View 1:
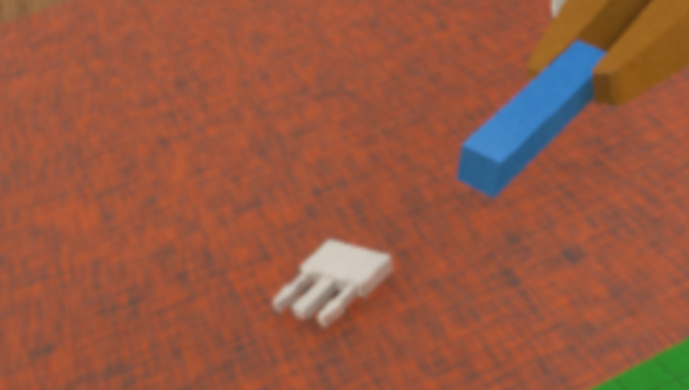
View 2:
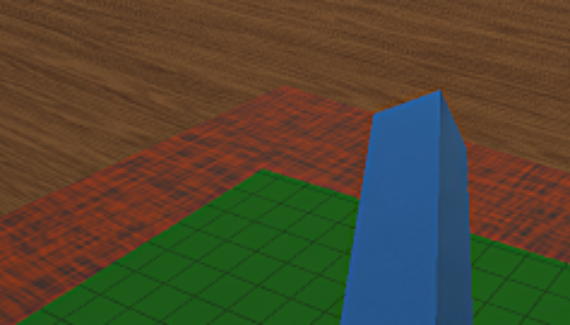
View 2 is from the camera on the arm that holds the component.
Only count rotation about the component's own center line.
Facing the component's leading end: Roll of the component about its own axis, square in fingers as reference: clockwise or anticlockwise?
clockwise

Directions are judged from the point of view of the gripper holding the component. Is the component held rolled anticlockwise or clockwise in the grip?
anticlockwise

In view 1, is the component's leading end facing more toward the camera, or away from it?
toward

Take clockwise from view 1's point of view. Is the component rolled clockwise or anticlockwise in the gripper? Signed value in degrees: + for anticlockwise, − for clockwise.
-21
